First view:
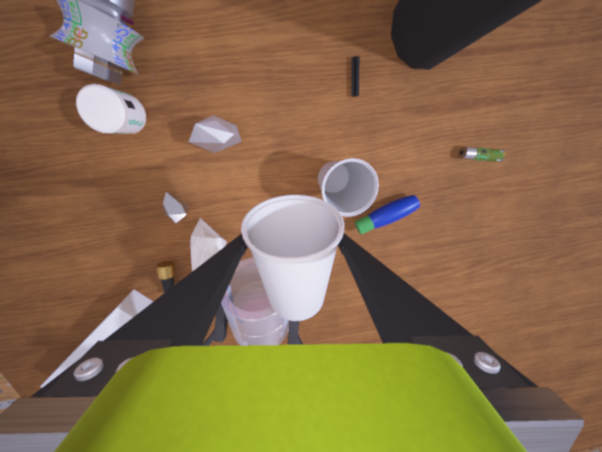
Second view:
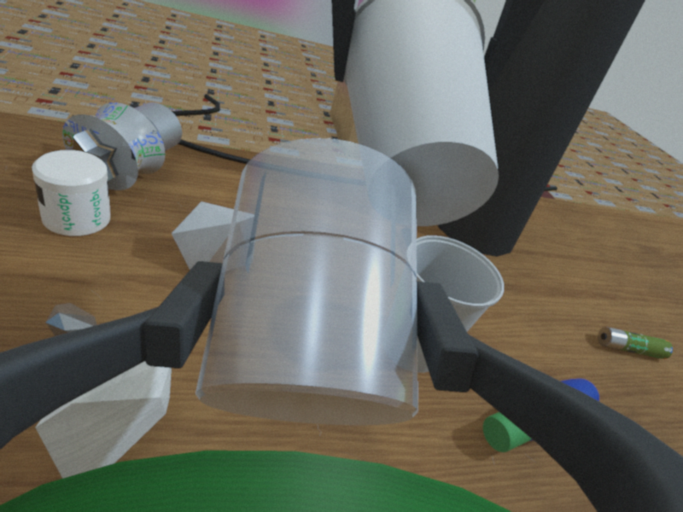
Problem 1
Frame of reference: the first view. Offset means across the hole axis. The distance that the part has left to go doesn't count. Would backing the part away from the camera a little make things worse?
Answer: No

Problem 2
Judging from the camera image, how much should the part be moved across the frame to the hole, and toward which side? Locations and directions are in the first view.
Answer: 28.4 mm toward the left

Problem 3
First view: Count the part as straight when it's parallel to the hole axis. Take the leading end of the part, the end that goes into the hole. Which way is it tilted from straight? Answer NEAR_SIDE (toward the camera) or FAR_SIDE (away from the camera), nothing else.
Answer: NEAR_SIDE

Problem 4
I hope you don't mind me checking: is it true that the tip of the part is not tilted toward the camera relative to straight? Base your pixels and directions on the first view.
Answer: No

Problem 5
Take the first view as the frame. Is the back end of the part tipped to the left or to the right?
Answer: left

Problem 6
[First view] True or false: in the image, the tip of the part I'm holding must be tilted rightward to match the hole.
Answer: False
